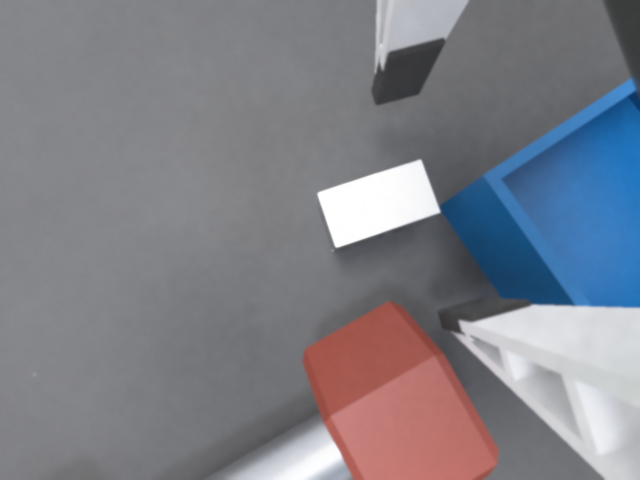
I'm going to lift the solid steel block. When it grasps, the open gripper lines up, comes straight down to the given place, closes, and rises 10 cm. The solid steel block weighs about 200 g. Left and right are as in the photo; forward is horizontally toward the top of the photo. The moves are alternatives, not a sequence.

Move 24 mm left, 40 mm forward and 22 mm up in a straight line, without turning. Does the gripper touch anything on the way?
No

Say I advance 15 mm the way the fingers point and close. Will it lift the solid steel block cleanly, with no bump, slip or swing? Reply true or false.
true

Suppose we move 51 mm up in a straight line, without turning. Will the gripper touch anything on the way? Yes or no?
No

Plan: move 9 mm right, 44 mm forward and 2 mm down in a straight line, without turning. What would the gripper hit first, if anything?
The tray

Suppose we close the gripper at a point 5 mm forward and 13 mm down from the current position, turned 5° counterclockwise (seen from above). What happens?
It's held firmly, and lifts cleanly.
